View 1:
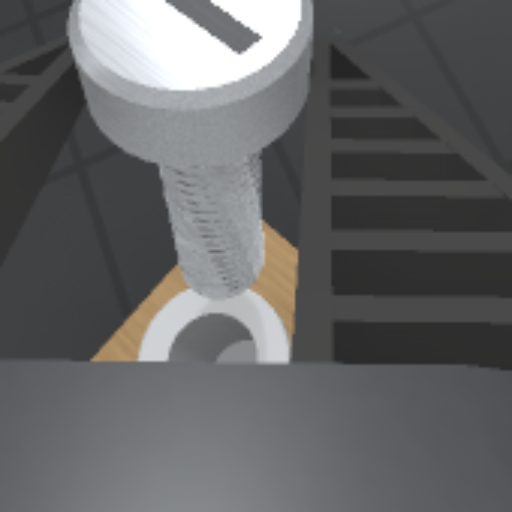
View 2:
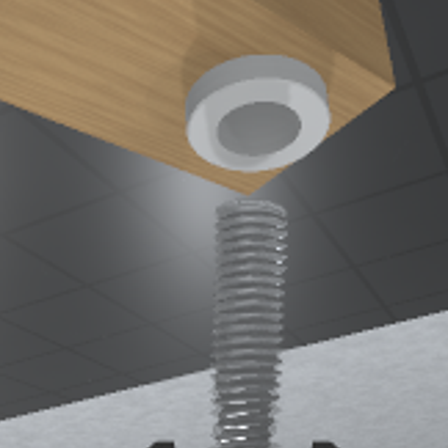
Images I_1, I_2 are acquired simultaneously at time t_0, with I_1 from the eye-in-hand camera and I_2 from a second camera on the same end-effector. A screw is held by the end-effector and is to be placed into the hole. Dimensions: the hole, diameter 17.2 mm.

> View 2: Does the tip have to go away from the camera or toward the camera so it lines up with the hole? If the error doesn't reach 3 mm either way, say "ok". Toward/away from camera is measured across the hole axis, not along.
toward

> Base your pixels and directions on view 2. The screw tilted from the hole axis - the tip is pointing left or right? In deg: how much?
right, 8 degrees

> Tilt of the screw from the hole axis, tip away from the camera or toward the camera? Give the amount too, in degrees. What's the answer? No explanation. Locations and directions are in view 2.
toward, 14 degrees

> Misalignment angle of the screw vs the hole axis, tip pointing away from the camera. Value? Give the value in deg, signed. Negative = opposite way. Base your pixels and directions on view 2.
-14

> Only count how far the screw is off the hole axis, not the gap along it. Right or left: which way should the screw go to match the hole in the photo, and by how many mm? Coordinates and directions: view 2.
Right, 3.5 mm

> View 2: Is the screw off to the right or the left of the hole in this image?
The left
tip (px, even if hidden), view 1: [222, 260]
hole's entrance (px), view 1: [212, 360]
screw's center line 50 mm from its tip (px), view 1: [203, 100]
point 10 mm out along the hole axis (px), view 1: [200, 354]
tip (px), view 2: [251, 209]
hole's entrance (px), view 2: [258, 130]
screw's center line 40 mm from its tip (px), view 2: [245, 390]
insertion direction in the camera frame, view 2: [-0.09, -0.94, 0.33]
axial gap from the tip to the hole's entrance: 7.9 mm
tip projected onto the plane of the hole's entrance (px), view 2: [247, 178]
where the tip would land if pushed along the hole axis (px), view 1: [229, 269]
